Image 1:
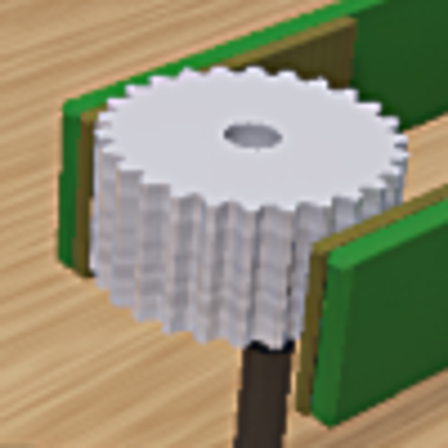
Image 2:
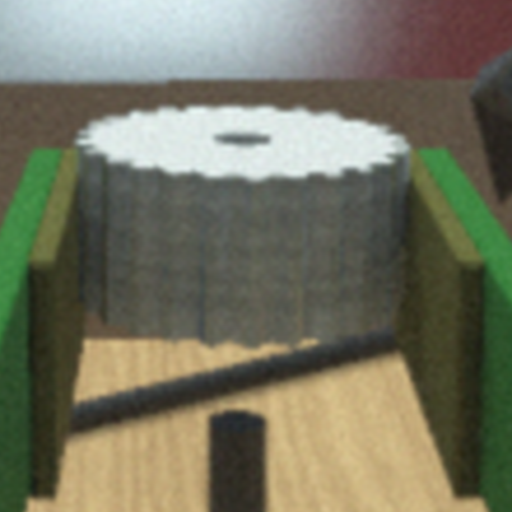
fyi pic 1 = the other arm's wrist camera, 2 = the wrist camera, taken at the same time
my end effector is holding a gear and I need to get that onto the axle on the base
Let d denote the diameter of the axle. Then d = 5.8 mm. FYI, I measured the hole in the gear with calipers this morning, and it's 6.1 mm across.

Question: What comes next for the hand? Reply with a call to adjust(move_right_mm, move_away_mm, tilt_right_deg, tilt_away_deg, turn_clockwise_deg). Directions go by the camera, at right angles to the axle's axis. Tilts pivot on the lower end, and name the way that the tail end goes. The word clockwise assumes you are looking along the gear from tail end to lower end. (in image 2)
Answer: adjust(-0.1, -5.4, -1, 0, 0)
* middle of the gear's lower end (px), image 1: [241, 269]
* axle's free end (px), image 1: [269, 340]
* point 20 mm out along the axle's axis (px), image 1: [286, 178]
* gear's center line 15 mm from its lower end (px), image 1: [252, 140]
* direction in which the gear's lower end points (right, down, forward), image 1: [-0.07, 0.79, 0.61]
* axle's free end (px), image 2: [237, 420]
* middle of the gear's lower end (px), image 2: [238, 294]
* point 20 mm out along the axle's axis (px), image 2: [237, 217]
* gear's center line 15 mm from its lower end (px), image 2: [242, 145]
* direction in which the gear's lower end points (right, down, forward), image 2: [-0.02, 0.99, 0.14]
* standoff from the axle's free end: 10.8 mm
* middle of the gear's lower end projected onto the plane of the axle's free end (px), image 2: [238, 400]
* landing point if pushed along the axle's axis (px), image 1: [233, 355]
